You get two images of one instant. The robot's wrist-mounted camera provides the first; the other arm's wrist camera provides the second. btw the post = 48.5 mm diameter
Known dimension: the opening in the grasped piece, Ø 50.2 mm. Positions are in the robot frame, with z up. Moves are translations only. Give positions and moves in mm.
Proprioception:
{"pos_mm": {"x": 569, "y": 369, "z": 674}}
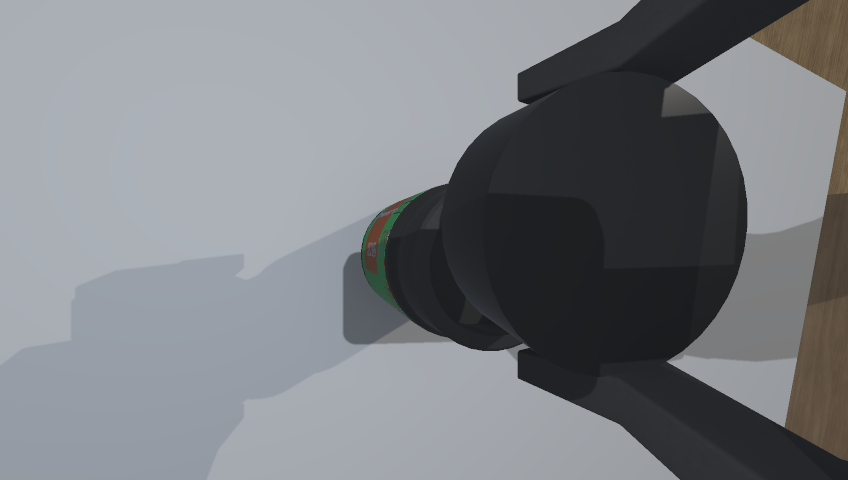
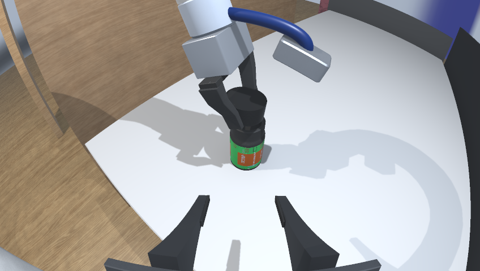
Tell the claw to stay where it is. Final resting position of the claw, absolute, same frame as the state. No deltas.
{"x": 569, "y": 369, "z": 674}
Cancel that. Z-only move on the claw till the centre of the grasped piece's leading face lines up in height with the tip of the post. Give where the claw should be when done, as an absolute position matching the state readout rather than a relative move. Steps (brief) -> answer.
Now at {"x": 569, "y": 369, "z": 674}
Move by {"x": 0, "y": 0, "z": -20}
x: 569 + 0 = 569
y: 369 + 0 = 369
z: 674 - 20 = 654
So: {"x": 569, "y": 369, "z": 654}
